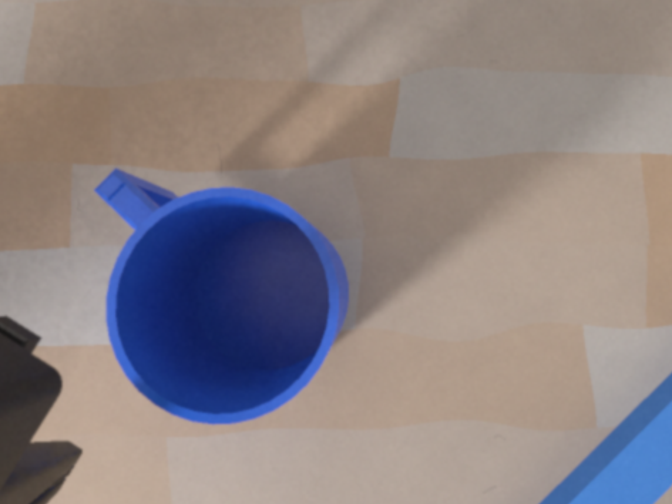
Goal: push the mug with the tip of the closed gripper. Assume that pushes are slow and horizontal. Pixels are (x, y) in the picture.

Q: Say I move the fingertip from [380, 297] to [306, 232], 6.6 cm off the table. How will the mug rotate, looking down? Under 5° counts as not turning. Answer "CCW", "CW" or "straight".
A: CCW
